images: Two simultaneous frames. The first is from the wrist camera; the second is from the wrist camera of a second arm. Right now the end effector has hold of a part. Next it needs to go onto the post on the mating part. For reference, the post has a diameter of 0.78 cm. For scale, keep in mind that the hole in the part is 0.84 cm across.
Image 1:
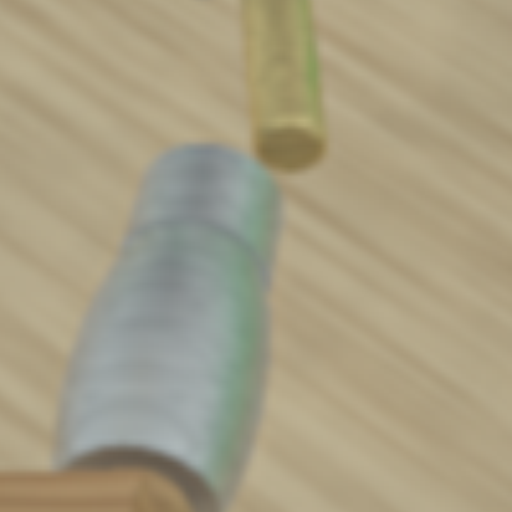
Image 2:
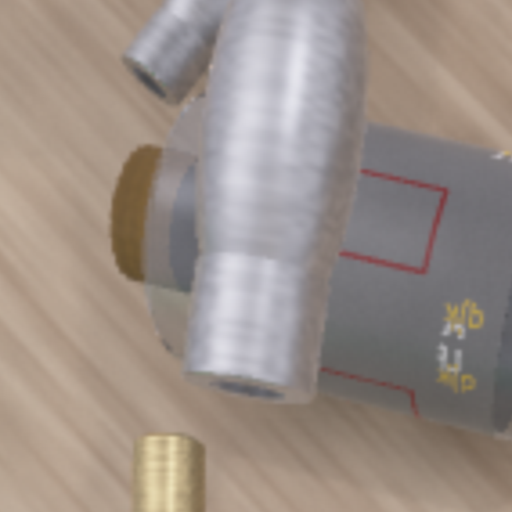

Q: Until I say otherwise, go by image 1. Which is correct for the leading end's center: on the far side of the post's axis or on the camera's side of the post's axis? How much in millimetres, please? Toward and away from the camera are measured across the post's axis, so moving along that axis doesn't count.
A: 1.0 mm to the far side

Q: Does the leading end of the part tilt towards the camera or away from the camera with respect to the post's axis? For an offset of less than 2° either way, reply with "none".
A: Away

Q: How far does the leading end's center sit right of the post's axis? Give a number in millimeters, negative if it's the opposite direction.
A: -8.3
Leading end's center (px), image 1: (212, 203)
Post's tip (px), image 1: (290, 149)
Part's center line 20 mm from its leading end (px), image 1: (181, 328)
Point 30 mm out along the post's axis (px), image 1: (314, 374)
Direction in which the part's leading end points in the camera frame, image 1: [0.01, -0.72, 0.70]
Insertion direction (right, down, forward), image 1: [-0.16, -0.82, 0.55]
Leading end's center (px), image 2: (247, 390)
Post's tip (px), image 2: (169, 441)
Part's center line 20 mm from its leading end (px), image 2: (272, 209)
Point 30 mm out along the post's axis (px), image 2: (174, 186)
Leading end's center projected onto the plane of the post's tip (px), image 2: (247, 442)
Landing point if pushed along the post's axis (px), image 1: (209, 161)

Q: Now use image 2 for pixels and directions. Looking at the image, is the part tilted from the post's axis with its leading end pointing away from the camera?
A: Yes

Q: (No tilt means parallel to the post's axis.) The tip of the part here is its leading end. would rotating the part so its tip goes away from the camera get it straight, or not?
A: no
